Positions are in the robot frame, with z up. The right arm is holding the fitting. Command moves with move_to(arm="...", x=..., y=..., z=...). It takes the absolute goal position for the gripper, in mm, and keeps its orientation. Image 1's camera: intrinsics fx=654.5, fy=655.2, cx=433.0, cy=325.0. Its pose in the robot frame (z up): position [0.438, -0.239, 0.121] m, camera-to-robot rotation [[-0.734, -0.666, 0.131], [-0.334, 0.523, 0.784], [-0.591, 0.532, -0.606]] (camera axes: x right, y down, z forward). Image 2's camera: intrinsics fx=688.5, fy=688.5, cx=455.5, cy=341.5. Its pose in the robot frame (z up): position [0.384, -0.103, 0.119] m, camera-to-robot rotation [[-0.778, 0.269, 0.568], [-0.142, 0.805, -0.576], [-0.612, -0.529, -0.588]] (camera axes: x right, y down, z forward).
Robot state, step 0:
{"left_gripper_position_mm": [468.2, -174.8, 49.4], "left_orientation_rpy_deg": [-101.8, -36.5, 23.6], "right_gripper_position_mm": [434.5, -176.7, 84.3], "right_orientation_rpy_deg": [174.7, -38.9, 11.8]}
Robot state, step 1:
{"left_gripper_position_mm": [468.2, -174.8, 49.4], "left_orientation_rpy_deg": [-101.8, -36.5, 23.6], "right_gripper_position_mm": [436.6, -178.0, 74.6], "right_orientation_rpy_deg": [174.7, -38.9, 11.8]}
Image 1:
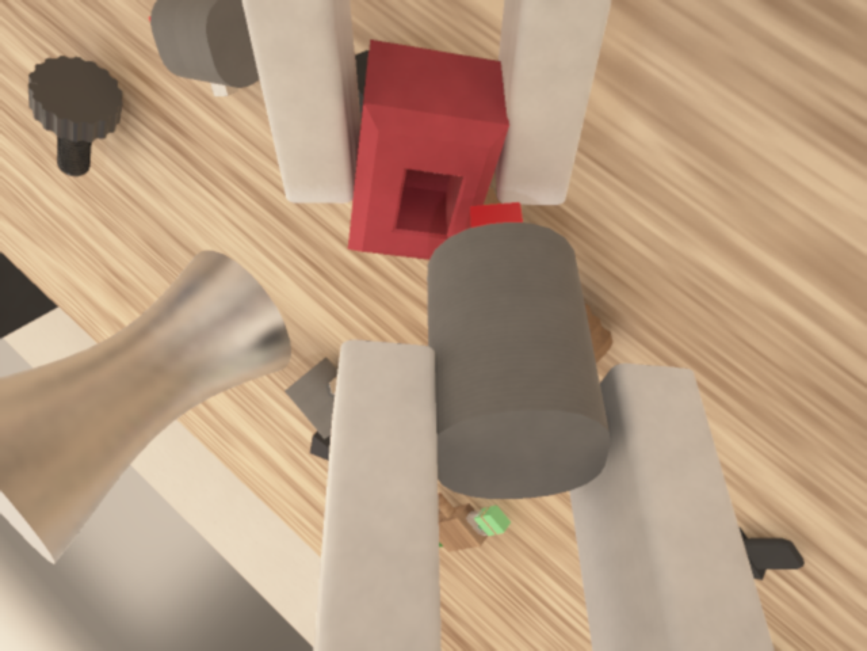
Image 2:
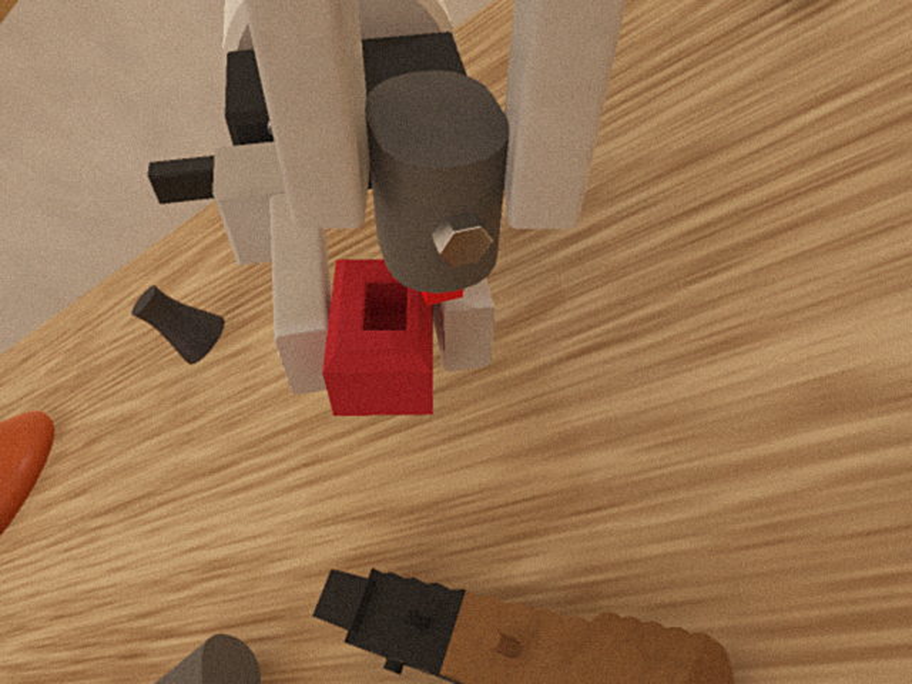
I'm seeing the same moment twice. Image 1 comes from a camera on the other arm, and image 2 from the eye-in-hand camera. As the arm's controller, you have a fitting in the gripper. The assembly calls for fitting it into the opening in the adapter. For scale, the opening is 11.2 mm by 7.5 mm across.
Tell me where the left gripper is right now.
[468.2, -174.8, 49.4]
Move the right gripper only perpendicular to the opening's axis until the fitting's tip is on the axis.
move_to(arm="right", x=443.4, y=-175.2, z=80.1)
